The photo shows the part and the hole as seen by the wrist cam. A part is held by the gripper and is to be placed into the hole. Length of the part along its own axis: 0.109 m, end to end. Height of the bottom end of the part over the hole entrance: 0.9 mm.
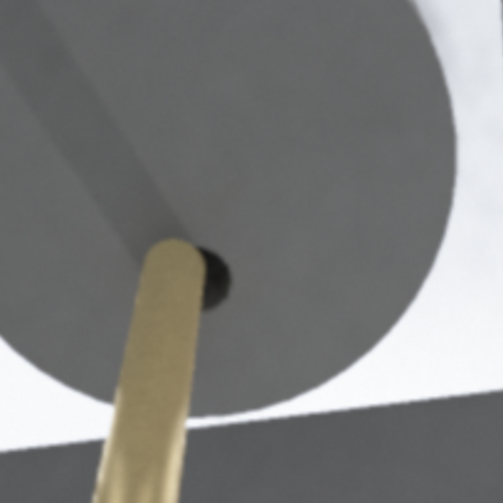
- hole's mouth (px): [198, 280]
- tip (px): [174, 269]
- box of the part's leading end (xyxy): [143, 239, 204, 298]
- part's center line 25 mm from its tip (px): [162, 339]
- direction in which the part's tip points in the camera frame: [0.00, -0.48, 0.88]
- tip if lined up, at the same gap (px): [198, 282]
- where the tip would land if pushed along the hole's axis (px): [174, 266]

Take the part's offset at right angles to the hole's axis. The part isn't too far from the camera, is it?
No, it isn't.

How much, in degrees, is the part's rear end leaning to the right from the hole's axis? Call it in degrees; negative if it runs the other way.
0

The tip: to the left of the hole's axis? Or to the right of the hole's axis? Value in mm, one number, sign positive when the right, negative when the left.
-3

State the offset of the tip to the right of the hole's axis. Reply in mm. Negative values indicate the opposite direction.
-3
